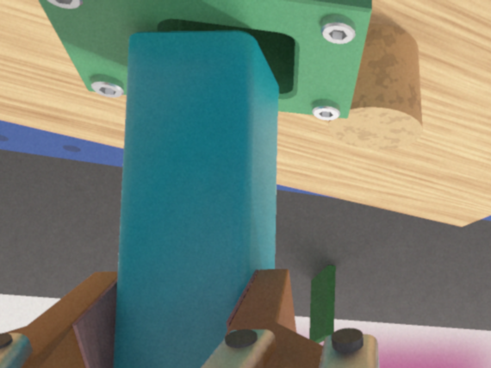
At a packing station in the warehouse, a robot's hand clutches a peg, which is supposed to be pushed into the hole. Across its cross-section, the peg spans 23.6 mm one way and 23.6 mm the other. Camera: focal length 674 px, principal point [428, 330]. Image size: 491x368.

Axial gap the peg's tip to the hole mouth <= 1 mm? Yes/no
yes
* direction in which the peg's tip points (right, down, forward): [0.00, -0.99, 0.11]
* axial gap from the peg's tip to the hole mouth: 0.7 mm
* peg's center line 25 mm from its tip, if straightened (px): [201, 180]
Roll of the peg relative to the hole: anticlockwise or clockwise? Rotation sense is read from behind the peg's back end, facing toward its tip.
anticlockwise
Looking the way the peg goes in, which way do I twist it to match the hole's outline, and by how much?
Clockwise, 13°
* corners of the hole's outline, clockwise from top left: [159, 19], [295, 37], [292, 98], [178, 86]
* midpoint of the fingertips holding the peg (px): [201, 323]
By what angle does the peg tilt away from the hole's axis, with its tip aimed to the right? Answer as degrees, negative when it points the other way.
-1
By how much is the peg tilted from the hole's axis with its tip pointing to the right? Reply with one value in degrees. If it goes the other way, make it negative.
-1
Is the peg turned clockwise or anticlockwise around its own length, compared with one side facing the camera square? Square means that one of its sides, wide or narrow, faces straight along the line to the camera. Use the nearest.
anticlockwise
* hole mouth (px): [233, 63]
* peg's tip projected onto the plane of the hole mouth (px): [209, 58]
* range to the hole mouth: 15.2 cm
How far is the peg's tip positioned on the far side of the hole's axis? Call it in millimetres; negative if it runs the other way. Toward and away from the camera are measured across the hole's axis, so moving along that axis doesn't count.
-0.3
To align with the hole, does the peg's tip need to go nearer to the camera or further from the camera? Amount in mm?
0.3 mm further
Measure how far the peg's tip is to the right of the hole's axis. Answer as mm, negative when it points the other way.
-4.6
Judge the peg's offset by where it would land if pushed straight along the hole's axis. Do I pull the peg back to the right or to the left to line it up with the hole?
right
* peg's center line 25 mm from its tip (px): [205, 182]
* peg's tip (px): [209, 61]
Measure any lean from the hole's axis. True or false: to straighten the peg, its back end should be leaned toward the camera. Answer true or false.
true
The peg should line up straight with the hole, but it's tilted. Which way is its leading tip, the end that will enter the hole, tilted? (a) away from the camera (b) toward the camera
b
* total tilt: 3 degrees
